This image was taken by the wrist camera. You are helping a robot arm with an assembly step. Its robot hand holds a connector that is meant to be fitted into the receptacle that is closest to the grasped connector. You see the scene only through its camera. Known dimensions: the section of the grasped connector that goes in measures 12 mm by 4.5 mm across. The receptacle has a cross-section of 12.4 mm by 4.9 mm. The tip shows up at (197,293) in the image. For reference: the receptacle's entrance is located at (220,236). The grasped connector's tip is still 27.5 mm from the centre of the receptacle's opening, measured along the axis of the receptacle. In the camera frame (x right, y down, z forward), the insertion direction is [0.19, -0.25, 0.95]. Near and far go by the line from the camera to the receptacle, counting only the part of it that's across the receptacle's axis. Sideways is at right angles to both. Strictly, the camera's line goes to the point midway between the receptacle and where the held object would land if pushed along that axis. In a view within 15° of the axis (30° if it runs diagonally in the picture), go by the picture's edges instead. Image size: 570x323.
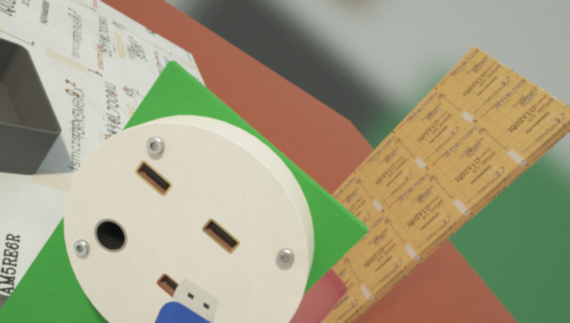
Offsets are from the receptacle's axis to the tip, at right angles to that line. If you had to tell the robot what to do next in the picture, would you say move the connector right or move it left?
I'd say move it left.
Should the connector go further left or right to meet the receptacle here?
left
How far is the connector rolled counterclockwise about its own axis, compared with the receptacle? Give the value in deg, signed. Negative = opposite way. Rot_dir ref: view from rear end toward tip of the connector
0
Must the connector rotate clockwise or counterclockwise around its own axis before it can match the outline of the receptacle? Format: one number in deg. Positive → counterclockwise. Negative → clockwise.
0
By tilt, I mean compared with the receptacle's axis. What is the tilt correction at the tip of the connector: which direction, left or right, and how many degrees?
Right, 11°
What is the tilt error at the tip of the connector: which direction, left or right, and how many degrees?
Left, 11°
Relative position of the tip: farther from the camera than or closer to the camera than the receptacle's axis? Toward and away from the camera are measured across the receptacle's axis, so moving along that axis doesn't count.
Farther
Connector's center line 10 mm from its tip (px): (190,316)
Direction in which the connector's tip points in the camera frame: [0.00, -0.32, 0.95]
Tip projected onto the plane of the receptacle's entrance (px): (228,251)
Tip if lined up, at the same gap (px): (188,275)
